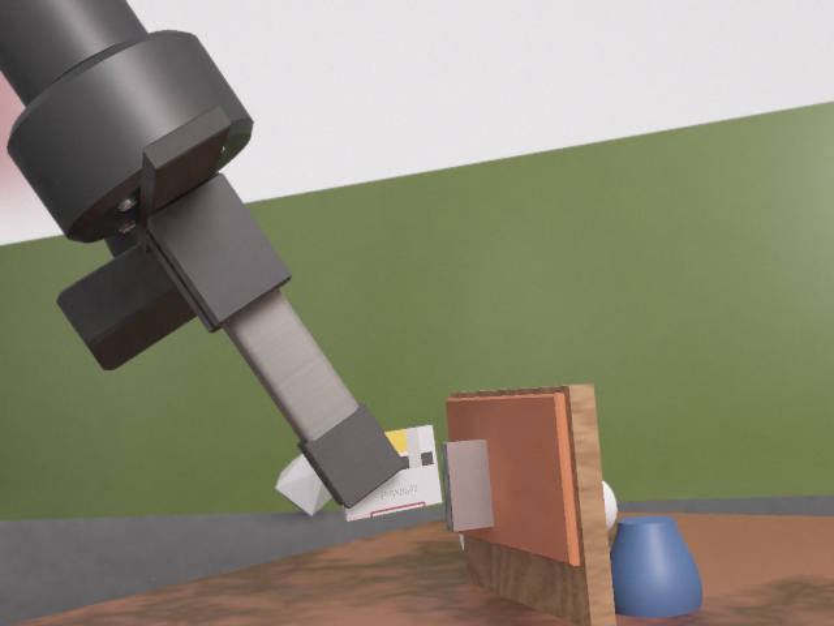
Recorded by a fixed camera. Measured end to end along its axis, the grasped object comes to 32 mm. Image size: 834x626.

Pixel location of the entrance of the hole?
(446, 487)

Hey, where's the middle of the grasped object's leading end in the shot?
(436, 463)

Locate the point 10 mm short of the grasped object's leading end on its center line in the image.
(407, 468)

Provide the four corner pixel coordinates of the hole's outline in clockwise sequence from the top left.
(442, 448), (445, 448), (451, 526), (448, 525)

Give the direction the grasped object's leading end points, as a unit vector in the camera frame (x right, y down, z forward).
[0.89, -0.09, 0.44]

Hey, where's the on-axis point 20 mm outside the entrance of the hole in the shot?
(387, 494)

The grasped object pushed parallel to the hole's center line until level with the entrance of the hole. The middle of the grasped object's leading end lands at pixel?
(451, 461)

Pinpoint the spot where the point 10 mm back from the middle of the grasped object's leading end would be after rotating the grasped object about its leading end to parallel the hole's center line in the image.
(405, 466)

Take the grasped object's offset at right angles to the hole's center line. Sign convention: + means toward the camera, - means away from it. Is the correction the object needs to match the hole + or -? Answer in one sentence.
The correction is -.

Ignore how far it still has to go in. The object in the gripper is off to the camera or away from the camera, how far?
To the camera, 6 mm.

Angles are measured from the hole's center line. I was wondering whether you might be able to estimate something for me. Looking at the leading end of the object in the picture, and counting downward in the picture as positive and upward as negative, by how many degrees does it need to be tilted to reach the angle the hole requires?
+3°

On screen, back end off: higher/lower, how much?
Lower, 3°

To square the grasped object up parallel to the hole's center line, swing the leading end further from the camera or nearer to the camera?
nearer

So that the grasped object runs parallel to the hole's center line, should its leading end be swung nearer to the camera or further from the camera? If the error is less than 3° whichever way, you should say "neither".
nearer
